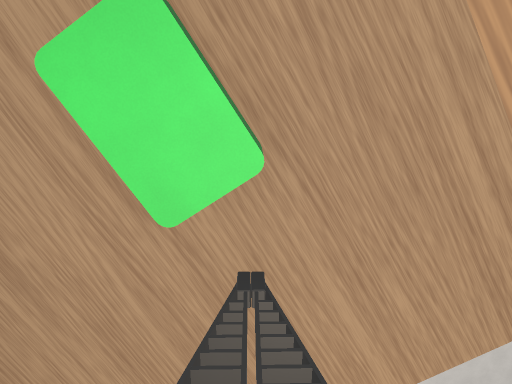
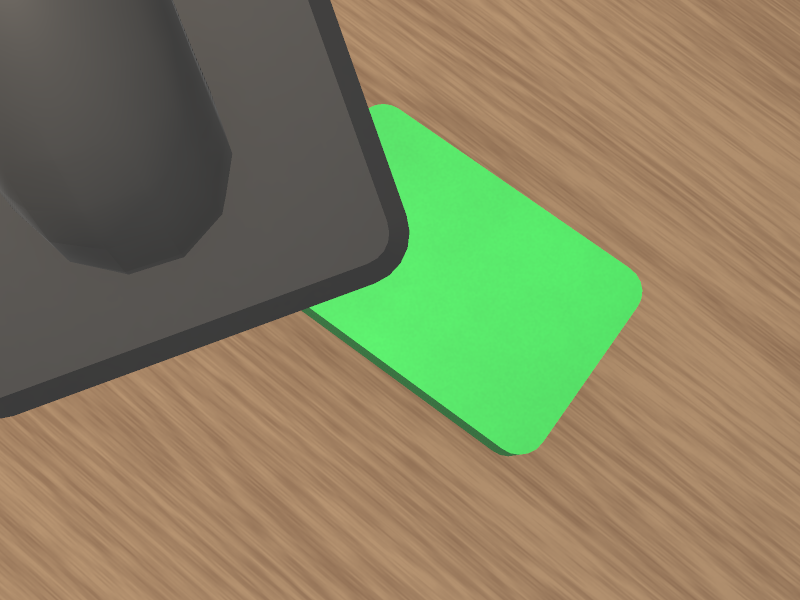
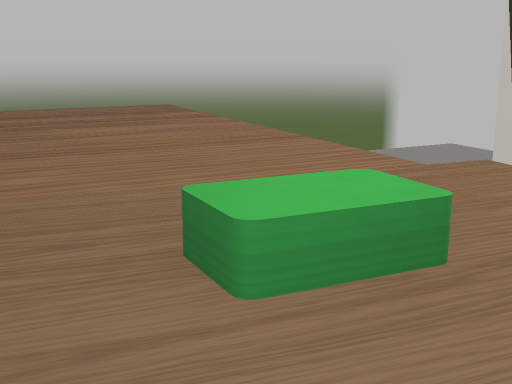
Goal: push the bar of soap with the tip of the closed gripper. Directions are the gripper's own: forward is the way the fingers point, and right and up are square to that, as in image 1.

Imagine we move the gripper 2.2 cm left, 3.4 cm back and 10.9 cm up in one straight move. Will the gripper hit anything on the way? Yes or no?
Yes

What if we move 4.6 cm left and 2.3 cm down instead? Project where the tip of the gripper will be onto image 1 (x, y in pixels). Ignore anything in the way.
[162, 320]
